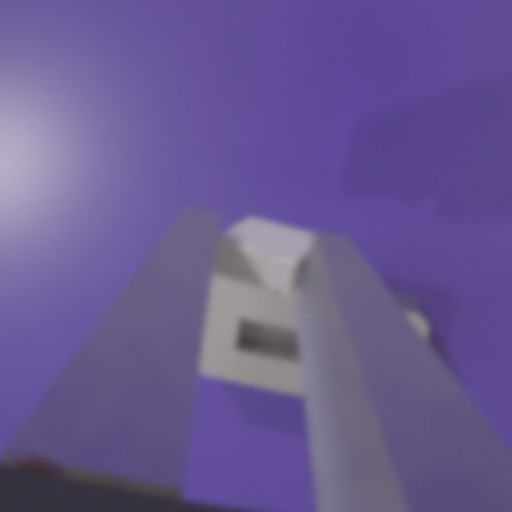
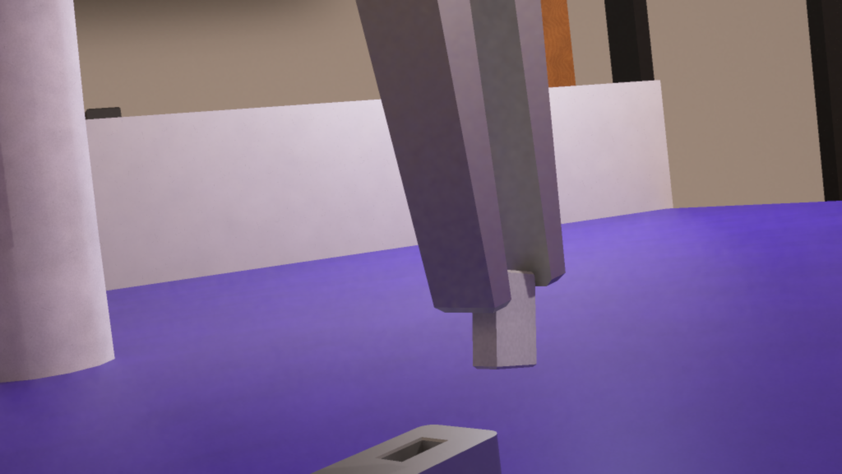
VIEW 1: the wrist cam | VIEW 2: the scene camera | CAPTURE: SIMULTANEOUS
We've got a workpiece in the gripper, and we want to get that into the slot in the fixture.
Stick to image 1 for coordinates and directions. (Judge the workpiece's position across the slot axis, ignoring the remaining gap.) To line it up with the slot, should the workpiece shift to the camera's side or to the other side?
the other side
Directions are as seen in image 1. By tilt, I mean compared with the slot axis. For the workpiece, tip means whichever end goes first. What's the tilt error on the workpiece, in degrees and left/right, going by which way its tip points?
10.7° right
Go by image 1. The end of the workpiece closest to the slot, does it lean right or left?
It leans right.
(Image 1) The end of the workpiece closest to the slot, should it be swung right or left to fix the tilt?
It should be swung left.
